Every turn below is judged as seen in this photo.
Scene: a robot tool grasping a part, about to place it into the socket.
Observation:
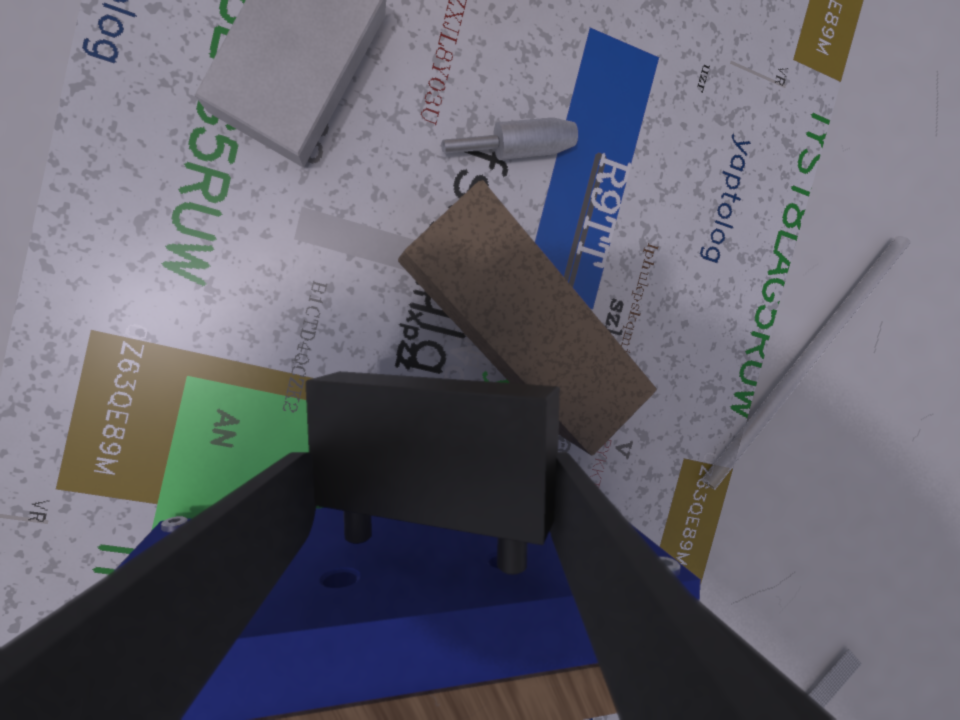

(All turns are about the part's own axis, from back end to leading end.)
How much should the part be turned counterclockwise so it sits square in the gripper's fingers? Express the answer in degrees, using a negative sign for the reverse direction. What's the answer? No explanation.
21
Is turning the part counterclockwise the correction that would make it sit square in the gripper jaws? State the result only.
yes
